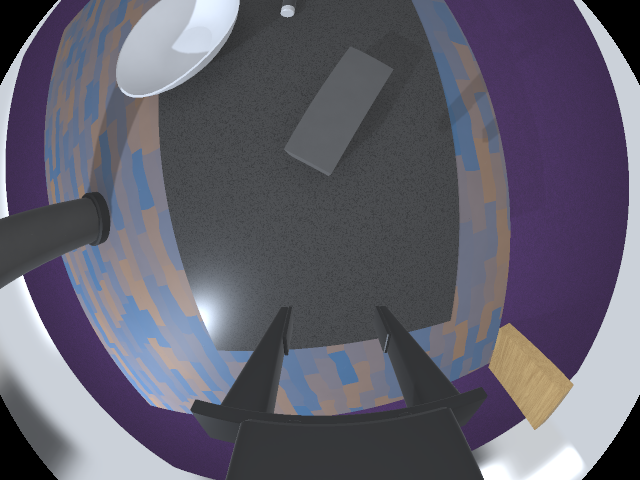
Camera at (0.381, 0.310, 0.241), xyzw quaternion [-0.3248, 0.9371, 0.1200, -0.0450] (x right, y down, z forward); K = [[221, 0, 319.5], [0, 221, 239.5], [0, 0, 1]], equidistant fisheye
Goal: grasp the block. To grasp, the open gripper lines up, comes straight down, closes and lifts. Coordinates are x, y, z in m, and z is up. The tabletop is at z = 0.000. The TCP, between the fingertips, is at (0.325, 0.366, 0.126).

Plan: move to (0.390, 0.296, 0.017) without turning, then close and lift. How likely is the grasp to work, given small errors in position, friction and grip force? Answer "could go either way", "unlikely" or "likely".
unlikely
